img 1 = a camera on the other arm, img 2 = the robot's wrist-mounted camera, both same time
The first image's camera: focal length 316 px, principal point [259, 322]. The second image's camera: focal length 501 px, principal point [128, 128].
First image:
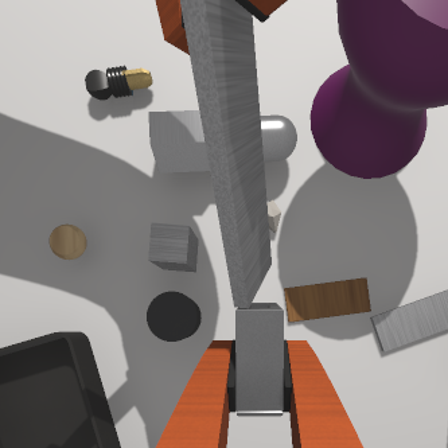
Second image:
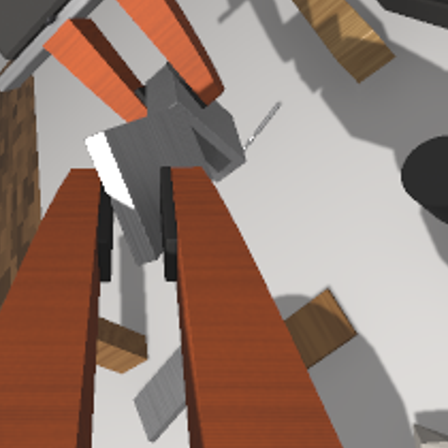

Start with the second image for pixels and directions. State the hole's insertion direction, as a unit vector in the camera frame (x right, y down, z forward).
[0.01, -0.55, 0.83]
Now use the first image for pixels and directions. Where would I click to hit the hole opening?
[259, 305]
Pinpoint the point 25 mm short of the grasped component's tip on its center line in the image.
[246, 212]
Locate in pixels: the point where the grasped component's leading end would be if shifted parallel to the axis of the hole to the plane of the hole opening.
[255, 306]
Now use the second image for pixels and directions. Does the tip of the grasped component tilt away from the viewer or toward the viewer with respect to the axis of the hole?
Away
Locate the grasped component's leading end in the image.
[191, 144]
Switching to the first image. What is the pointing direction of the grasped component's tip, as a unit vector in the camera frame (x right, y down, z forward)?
[0.09, 0.78, 0.61]
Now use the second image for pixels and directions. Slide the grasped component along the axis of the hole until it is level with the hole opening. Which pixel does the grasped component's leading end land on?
[189, 132]
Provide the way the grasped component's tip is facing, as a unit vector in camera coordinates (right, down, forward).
[0.31, -0.12, 0.94]
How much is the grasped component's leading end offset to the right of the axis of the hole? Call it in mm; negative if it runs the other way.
-2.5
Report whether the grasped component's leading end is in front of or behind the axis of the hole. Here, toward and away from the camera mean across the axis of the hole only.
In front
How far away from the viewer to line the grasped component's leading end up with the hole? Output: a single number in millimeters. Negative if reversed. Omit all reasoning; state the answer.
6.6
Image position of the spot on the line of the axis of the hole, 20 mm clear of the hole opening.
[204, 178]
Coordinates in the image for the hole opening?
[198, 144]
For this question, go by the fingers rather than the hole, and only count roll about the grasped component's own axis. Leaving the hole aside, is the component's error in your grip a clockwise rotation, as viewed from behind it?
No
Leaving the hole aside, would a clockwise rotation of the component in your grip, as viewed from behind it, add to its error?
No
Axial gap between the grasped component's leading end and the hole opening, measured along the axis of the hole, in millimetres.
7.9 mm
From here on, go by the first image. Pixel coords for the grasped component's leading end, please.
[254, 284]
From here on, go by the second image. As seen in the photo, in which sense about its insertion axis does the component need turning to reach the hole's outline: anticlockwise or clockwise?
anticlockwise
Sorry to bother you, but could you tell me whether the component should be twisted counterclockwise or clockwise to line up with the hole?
Counterclockwise
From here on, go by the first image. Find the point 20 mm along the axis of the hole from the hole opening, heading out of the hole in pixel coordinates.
[259, 250]
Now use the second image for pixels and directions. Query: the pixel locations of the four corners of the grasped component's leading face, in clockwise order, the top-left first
[169, 109], [181, 104], [213, 179], [201, 184]
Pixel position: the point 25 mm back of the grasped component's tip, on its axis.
[176, 155]
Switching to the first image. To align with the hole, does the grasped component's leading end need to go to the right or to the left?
Right
